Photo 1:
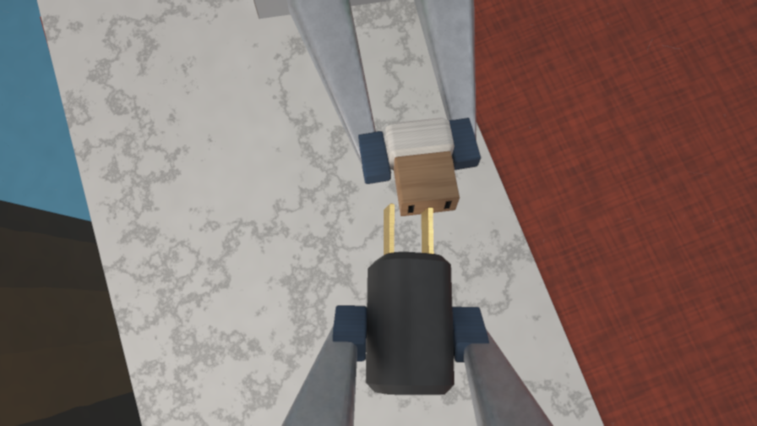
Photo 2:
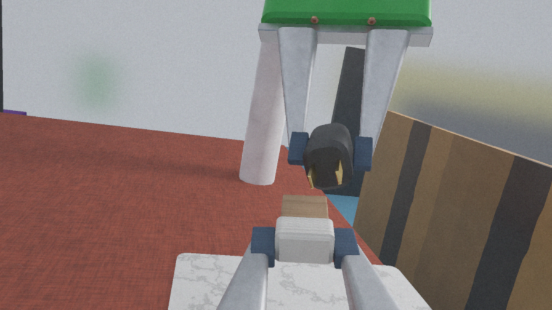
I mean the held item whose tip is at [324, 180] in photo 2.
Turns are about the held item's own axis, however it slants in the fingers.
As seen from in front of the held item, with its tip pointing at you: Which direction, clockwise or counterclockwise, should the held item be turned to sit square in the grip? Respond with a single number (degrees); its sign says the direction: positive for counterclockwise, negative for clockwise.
-16
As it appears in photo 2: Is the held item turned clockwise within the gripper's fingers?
no
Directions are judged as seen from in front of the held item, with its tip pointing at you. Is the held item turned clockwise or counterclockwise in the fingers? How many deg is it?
16° counterclockwise
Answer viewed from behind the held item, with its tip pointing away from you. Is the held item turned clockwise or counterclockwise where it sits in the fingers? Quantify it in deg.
16° clockwise
